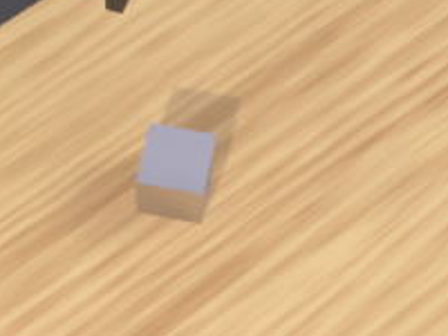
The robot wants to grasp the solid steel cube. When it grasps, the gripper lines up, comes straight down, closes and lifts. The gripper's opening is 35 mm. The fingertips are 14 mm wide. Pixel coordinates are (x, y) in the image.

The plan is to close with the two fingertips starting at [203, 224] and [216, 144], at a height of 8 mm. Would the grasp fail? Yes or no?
No
